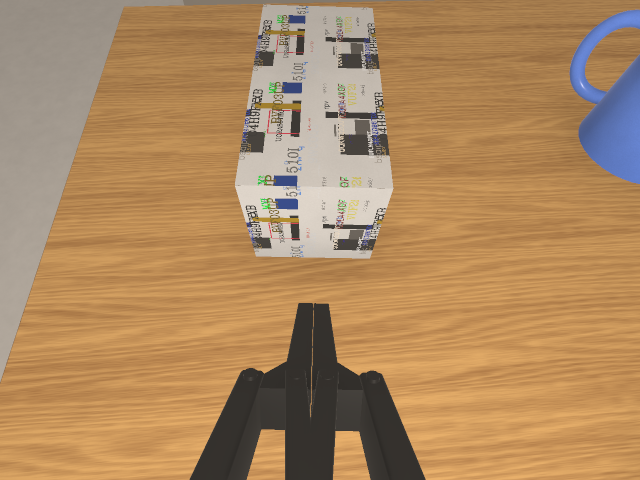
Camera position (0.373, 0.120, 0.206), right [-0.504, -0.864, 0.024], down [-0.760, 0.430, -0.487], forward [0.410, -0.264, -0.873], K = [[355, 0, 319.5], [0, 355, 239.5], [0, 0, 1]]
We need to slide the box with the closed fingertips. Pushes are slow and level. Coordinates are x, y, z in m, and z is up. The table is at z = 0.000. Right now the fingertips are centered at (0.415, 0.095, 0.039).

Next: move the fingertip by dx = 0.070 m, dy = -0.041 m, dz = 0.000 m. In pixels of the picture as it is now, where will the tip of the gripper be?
(314, 183)

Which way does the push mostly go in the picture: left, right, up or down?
up

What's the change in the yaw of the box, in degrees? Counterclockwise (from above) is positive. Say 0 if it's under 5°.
0

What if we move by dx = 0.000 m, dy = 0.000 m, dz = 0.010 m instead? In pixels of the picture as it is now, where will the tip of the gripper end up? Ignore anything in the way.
(313, 313)

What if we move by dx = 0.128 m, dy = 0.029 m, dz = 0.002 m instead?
(164, 159)

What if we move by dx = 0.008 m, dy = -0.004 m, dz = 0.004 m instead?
(311, 298)
